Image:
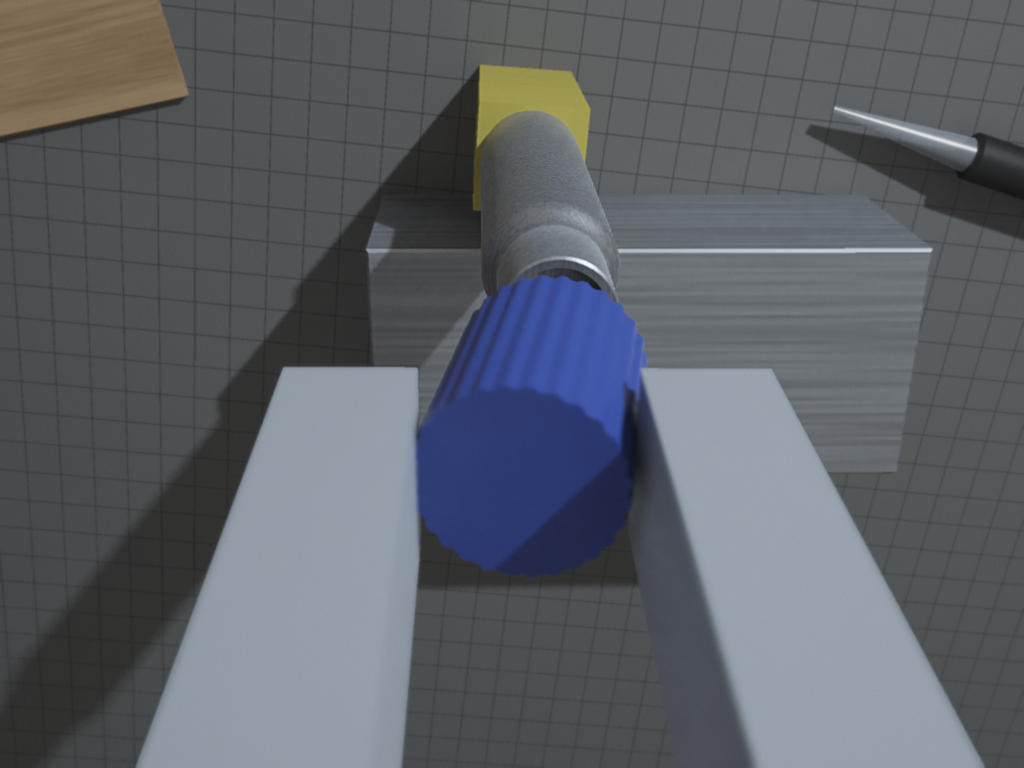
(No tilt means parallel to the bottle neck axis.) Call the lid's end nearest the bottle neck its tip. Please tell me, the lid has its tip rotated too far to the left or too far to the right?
Too far to the right.
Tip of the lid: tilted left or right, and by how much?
Right by 11.2°
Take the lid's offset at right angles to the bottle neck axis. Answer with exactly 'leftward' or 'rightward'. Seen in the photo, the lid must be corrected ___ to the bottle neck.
rightward
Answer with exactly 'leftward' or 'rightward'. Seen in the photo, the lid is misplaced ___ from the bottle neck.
leftward
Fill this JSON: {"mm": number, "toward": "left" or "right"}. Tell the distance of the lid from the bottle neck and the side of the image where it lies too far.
{"mm": 1.7, "toward": "left"}
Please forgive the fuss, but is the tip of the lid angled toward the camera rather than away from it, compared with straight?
Yes
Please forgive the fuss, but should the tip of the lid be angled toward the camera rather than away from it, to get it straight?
No
